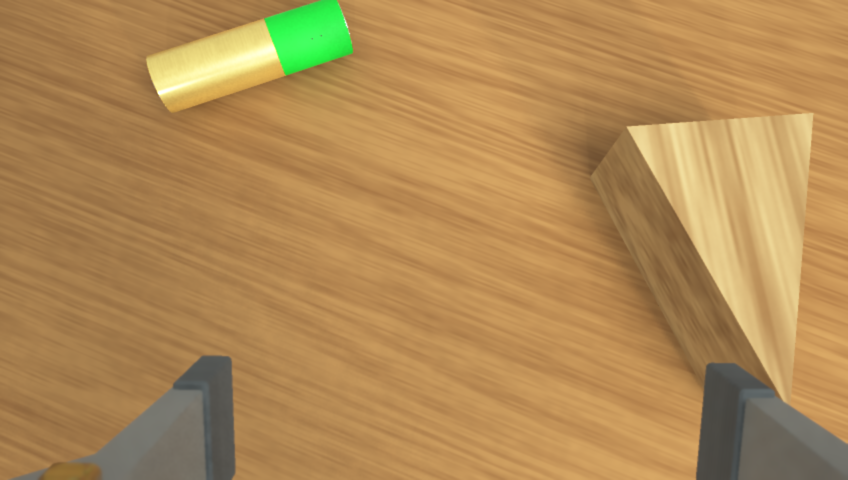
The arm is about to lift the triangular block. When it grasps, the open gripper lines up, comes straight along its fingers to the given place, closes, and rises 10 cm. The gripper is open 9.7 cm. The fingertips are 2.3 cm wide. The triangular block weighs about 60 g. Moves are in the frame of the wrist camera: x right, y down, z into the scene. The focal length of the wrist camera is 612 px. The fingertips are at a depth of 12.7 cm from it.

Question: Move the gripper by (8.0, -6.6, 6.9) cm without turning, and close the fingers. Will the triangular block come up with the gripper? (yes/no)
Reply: yes
